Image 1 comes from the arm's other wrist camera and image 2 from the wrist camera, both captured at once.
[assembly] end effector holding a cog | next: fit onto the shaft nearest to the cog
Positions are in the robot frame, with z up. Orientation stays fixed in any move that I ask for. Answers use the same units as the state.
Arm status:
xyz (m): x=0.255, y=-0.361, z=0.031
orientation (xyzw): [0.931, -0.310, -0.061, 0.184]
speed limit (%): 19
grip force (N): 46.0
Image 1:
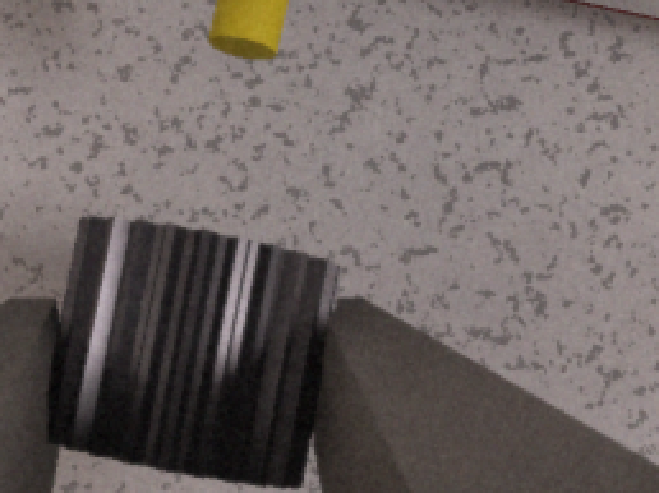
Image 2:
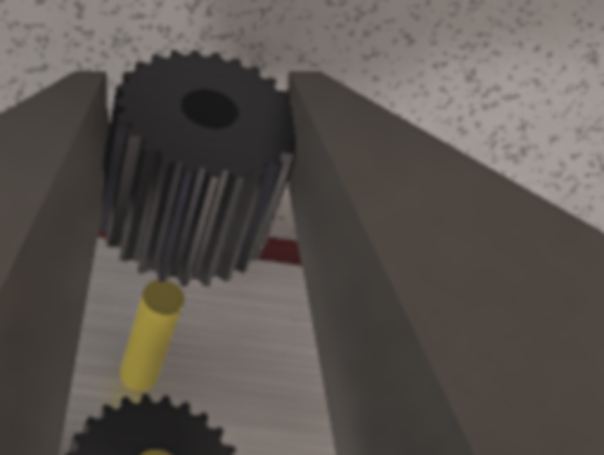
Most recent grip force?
46.0 N
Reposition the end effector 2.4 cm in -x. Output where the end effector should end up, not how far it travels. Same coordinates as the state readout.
x=0.231, y=-0.361, z=0.031
